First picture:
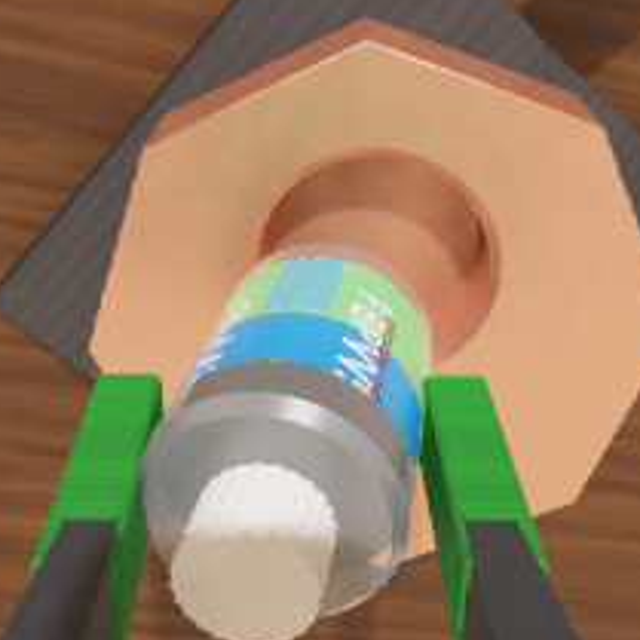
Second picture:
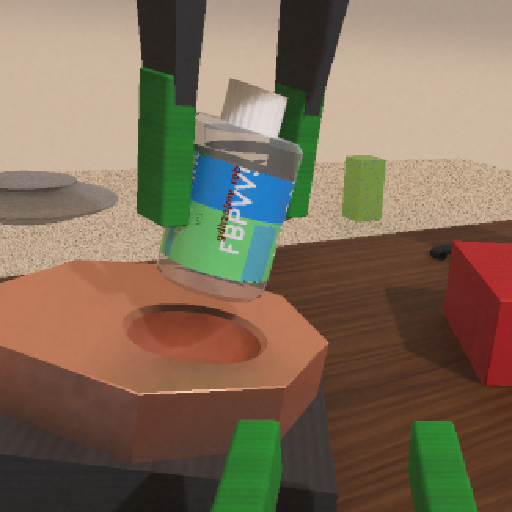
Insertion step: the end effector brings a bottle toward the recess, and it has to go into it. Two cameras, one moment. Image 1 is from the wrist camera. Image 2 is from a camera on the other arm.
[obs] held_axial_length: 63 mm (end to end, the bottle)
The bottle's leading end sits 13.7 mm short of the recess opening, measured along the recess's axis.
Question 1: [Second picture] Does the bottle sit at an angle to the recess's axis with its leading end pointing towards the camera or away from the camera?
Towards
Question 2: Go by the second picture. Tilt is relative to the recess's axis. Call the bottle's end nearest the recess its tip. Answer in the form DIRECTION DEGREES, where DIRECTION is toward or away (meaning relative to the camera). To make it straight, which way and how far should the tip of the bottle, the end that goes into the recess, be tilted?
away 4
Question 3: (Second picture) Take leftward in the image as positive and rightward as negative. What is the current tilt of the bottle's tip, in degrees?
6°
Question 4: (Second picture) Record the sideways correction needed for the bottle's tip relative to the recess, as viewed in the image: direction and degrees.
Right, 6°
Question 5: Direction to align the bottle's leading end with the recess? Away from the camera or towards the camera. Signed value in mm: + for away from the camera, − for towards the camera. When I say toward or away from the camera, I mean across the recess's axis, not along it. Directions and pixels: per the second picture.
-9.3
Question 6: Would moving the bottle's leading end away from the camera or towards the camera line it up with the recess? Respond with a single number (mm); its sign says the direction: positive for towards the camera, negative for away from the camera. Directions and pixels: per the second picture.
9.3
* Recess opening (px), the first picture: [372, 272]
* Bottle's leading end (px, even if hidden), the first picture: [329, 335]
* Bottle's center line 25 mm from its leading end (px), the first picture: [303, 412]
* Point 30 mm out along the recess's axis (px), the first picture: [375, 352]
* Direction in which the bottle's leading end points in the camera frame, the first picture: [0.17, -0.44, 0.88]
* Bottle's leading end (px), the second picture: [209, 284]
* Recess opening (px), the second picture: [196, 331]
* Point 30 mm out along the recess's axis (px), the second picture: [208, 243]
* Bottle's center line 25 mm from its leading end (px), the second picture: [228, 211]
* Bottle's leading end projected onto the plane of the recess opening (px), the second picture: [204, 321]
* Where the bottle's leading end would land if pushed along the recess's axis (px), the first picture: [331, 300]
